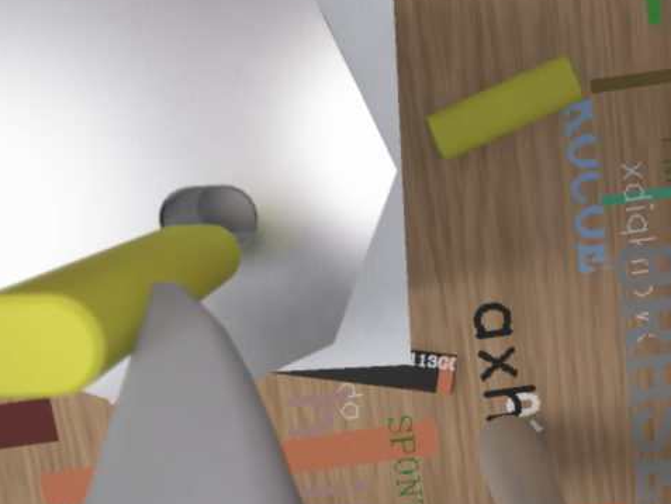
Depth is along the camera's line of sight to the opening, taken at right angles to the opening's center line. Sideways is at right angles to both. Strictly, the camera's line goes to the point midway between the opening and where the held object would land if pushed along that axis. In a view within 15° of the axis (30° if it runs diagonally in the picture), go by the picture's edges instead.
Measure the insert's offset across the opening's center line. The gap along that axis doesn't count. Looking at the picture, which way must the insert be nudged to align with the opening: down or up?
Up
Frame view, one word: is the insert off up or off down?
down
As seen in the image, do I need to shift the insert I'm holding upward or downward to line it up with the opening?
upward
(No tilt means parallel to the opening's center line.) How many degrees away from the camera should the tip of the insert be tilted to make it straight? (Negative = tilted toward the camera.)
3°
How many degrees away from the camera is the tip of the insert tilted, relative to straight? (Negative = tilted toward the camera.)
-3°
